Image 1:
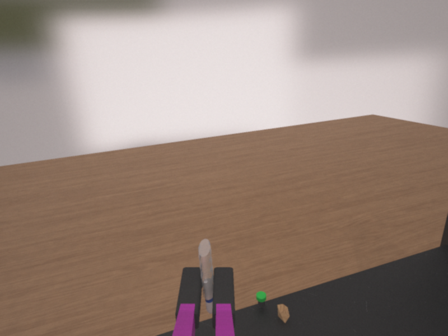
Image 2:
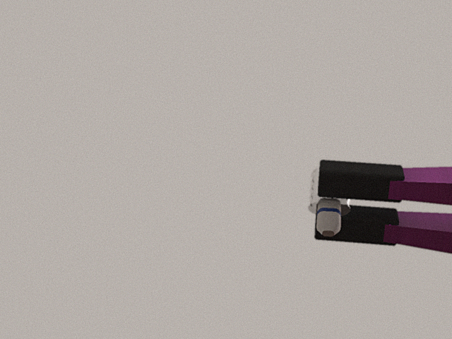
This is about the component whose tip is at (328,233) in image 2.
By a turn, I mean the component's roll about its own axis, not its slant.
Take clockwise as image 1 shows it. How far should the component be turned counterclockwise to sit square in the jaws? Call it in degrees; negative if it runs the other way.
2
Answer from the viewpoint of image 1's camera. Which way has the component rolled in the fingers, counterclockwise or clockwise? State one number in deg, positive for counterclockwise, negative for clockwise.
-2
